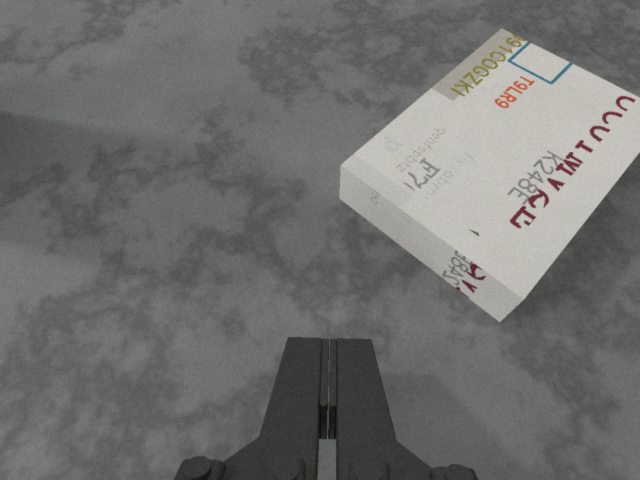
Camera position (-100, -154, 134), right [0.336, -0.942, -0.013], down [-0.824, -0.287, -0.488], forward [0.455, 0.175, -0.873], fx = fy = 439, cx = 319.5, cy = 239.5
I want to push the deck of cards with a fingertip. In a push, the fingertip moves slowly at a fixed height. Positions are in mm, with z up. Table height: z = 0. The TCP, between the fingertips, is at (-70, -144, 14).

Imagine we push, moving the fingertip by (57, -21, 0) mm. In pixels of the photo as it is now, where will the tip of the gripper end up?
(447, 210)

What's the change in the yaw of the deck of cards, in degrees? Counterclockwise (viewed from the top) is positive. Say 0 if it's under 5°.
0
